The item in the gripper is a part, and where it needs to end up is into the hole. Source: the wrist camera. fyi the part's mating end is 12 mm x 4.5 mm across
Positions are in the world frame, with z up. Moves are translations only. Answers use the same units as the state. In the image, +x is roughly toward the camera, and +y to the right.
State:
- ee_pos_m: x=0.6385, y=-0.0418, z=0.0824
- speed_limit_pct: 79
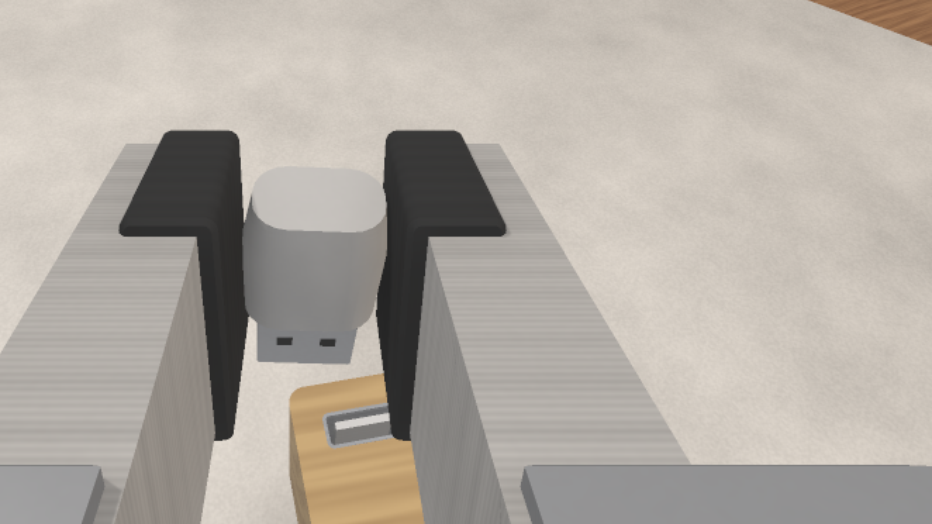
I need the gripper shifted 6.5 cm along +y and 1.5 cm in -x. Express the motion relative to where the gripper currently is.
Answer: x=-0.0150, y=0.0650, z=0.0000
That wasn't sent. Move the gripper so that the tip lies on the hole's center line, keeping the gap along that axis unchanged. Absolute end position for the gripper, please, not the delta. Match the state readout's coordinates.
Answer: x=0.6360, y=-0.0313, z=0.0824
